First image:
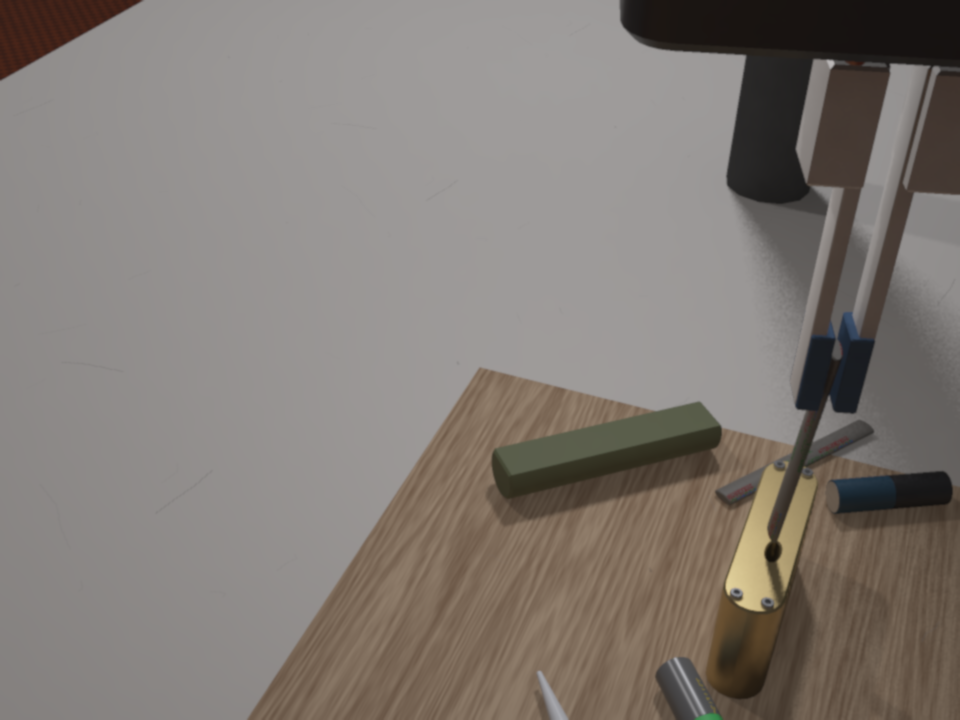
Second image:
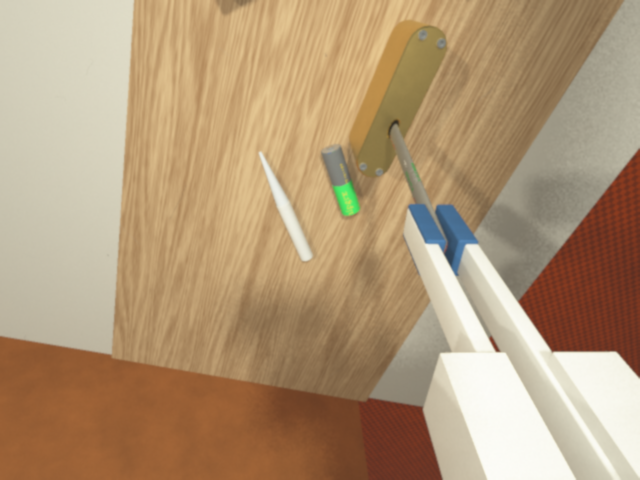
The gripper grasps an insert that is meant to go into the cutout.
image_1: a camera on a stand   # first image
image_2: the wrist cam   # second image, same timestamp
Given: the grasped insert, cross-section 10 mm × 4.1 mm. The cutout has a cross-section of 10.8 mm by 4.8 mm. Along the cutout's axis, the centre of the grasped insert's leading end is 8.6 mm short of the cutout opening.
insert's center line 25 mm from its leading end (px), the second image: (403,156)
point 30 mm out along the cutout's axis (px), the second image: (405,147)
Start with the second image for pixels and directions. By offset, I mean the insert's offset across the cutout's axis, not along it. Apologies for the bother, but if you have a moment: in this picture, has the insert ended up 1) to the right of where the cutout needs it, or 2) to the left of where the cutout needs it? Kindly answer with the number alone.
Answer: 2
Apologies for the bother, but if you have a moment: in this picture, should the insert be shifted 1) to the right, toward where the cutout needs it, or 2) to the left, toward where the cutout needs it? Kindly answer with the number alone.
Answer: 1
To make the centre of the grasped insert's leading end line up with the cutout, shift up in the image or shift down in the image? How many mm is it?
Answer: 1 mm down
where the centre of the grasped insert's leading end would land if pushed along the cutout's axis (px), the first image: (768,549)
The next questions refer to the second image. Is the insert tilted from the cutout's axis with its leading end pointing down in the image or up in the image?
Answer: up
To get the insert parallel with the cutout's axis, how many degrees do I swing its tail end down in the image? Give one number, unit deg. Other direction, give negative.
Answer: -10
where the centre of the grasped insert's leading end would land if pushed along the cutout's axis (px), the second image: (391,127)
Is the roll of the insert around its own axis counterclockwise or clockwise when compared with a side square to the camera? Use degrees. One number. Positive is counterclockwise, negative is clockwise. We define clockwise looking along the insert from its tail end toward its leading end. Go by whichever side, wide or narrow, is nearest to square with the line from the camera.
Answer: -29
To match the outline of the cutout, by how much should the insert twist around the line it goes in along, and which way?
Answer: Clockwise, 18°.
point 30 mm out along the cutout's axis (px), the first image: (788,486)
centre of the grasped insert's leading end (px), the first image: (772,531)
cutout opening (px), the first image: (773,551)
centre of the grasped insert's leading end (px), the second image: (394,132)
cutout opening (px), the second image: (393,128)
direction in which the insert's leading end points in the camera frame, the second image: [-0.05, -0.68, 0.73]
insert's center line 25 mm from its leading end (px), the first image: (788,486)
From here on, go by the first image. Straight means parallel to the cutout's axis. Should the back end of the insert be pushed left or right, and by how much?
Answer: Left, 4°
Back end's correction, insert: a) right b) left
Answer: b
